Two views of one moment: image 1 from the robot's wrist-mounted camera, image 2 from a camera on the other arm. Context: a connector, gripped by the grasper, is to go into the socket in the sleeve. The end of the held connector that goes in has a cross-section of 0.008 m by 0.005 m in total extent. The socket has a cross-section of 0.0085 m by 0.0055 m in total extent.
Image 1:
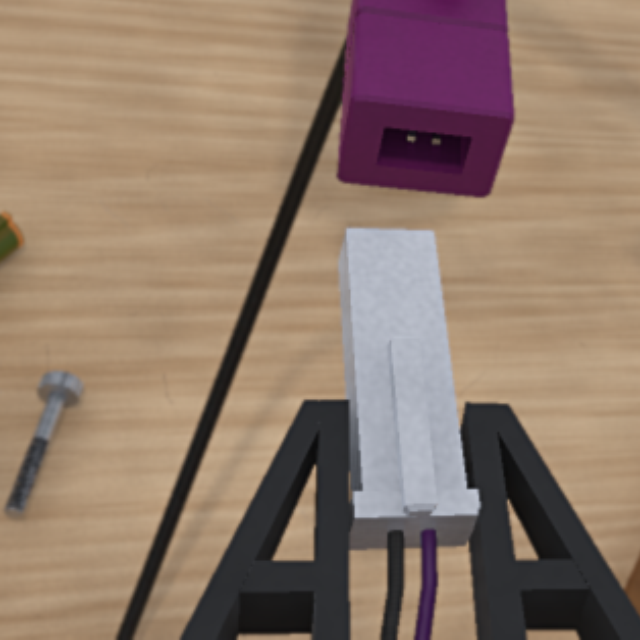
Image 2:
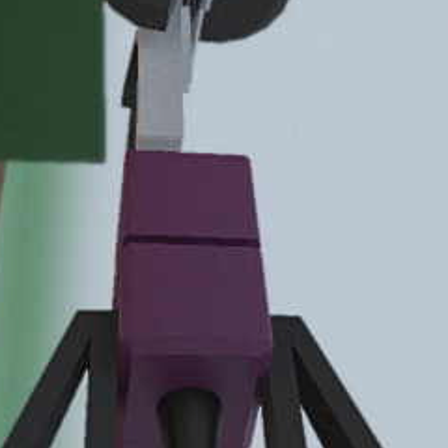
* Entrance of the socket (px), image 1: [423, 151]

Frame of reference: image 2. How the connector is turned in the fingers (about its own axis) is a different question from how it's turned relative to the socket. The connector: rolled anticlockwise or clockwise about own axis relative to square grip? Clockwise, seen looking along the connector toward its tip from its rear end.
Clockwise

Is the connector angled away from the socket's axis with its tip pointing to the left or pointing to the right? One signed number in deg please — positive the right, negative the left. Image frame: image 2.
-1
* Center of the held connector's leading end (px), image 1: [385, 244]
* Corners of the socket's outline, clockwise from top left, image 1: [384, 127], [472, 137], [461, 174], [376, 165]

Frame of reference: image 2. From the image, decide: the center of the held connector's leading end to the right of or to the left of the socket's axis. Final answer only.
Left

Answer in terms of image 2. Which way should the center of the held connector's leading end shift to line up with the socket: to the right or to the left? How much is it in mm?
2.2 mm right
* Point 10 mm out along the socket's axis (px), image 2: [178, 143]
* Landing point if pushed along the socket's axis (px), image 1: [388, 160]
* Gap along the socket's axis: 10.3 mm
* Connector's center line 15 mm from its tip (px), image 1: [398, 389]

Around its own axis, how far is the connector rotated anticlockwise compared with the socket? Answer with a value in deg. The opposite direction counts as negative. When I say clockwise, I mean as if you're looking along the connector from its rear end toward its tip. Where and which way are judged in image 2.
-1
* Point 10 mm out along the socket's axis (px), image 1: [423, 232]

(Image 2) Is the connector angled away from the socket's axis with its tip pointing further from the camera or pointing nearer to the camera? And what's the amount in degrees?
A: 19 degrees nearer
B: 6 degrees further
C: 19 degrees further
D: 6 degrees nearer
B
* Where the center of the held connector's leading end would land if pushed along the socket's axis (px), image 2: [160, 228]

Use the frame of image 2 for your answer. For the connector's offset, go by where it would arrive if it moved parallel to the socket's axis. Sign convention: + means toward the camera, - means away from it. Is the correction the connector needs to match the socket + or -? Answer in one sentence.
The correction is +.

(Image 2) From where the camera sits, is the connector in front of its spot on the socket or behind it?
behind
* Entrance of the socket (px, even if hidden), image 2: [180, 206]
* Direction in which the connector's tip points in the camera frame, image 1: [-0.13, -0.71, 0.69]
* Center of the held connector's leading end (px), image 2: [159, 162]

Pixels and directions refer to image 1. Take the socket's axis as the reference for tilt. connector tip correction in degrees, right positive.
6
